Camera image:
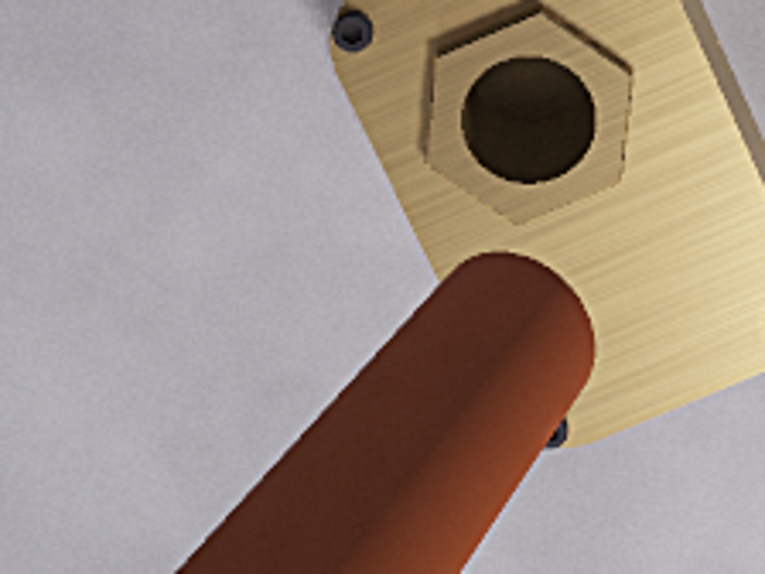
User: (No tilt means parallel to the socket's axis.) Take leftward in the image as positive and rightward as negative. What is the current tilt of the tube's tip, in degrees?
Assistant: -21°
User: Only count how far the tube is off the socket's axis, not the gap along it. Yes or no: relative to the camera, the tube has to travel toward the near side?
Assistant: Yes
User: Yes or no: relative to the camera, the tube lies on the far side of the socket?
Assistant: Yes
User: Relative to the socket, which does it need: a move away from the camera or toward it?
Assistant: toward
